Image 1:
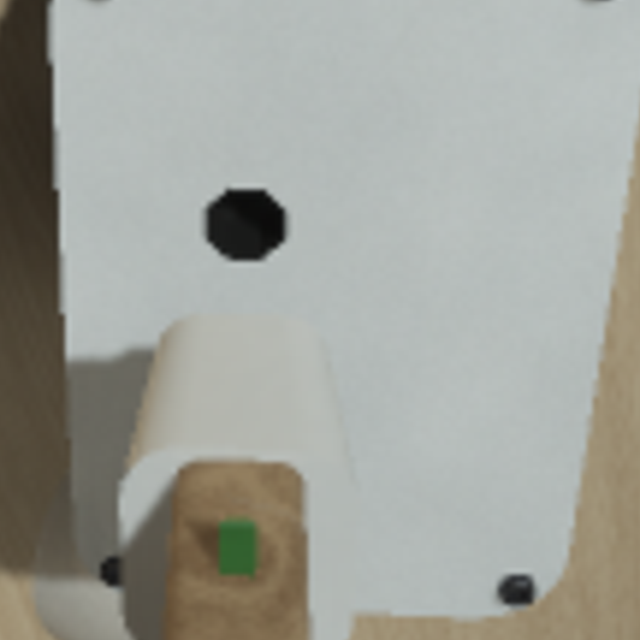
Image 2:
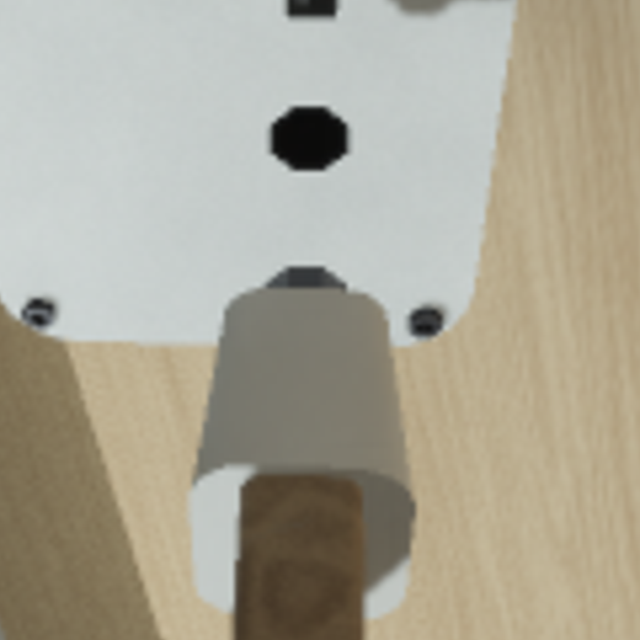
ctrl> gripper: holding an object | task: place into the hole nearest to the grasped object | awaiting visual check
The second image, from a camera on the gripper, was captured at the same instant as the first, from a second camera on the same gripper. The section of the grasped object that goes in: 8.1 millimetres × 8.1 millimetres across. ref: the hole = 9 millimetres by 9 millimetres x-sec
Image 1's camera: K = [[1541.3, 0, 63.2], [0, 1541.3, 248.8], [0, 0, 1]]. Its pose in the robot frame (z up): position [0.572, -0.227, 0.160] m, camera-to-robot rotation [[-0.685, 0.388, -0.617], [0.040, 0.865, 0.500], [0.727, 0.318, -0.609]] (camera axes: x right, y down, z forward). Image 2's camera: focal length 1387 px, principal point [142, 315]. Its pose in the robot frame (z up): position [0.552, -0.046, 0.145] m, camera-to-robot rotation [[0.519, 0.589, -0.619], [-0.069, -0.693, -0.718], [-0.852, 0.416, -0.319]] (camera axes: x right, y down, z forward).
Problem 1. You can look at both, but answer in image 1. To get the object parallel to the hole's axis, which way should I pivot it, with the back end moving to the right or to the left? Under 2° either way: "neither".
neither

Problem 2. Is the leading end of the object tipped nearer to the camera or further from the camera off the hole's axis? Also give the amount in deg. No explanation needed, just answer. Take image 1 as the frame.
0°

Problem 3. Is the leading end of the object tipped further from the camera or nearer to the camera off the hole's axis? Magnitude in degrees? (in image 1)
0°

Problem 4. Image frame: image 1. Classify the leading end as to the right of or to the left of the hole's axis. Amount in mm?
0 mm
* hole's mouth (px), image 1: [244, 224]
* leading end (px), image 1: [242, 348]
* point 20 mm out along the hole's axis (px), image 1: [242, 324]
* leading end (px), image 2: [305, 293]
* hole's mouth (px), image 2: [309, 139]
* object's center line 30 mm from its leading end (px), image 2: [300, 544]
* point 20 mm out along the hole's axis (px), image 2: [306, 263]
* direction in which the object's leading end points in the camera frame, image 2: [0.10, -0.72, 0.69]
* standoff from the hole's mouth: 24 mm
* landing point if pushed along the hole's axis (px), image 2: [309, 139]
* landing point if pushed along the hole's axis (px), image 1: [244, 224]
